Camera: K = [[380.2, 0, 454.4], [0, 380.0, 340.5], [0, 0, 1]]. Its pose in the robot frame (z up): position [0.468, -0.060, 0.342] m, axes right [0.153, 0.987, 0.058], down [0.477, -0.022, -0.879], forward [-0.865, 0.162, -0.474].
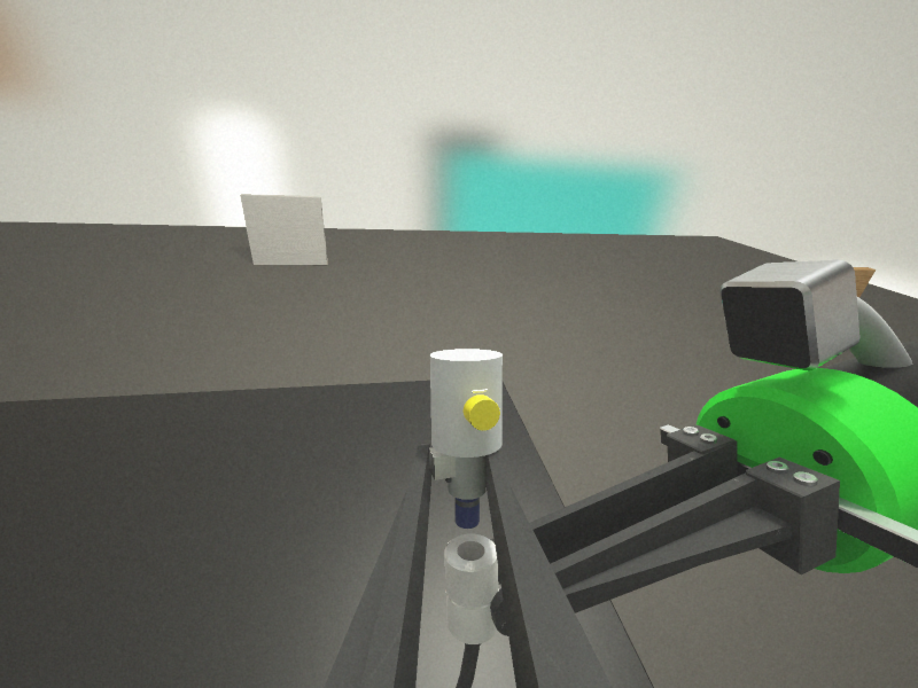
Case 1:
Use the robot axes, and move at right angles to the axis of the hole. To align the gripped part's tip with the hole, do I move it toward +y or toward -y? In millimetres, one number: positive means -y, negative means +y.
0.4
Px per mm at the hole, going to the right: 3.4
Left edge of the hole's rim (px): x=456, y=550
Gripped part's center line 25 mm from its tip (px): x=466, y=443

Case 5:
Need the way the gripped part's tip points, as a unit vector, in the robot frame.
[0.37, 0.01, -0.93]

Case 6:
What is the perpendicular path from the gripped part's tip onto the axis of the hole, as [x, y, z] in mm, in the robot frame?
[6.2, -0.4, 2.2]
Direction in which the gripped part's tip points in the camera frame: [0.01, 0.99, 0.13]
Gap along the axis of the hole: 4.6 mm

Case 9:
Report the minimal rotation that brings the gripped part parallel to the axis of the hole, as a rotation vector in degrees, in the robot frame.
[2, 2, 1]
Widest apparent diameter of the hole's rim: 28 px
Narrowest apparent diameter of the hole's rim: 20 px
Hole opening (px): x=470, y=550

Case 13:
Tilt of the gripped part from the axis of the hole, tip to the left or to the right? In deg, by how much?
Left, 1°

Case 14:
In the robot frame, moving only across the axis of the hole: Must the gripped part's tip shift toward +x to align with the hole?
Yes

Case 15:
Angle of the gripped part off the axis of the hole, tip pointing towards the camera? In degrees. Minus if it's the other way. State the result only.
2

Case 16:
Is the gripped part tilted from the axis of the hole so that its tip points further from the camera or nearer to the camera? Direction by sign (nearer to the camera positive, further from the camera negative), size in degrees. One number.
2
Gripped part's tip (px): x=467, y=521

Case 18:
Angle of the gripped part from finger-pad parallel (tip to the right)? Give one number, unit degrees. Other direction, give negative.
-1

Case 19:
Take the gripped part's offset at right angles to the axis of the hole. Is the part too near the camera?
No

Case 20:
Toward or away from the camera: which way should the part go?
Toward the camera
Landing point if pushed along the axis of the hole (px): x=467, y=535
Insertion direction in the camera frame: [0.03, 0.99, 0.16]
